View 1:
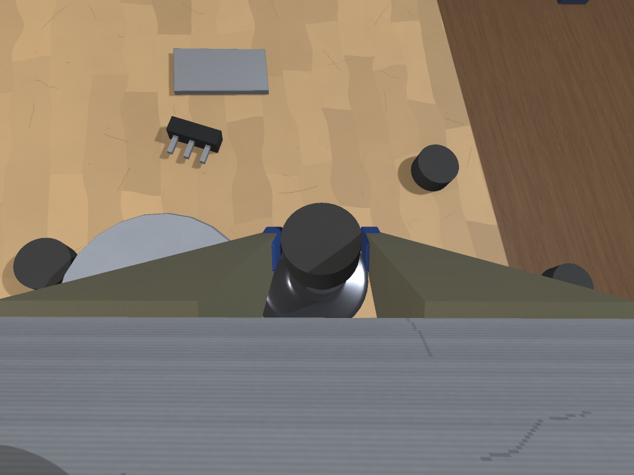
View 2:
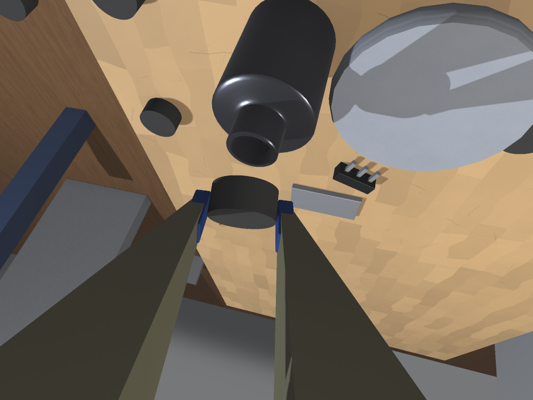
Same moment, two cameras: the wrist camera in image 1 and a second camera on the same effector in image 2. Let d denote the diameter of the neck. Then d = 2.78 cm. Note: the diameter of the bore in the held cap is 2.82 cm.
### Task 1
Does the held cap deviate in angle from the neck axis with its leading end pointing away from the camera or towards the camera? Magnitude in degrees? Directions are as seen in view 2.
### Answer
9 deg towards
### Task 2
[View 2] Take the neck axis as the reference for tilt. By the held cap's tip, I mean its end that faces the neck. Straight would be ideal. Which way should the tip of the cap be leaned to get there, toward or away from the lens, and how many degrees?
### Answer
Away from the lens, 9°
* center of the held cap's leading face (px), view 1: (321, 254)
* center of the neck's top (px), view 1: (321, 266)
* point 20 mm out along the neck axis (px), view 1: (328, 256)
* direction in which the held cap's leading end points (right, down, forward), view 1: [0.02, 0.46, 0.89]
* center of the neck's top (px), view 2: (251, 151)
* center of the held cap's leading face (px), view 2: (245, 188)
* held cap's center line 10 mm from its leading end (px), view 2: (243, 208)
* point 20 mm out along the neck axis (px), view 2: (240, 182)
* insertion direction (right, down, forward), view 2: [0.25, -0.83, 0.49]
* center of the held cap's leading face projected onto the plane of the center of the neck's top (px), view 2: (257, 153)
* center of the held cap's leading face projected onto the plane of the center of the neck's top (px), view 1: (314, 265)
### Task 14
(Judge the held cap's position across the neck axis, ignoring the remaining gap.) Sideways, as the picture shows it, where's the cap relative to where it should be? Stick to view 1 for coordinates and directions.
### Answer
Too far left
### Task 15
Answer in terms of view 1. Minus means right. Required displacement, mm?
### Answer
-3.3 mm
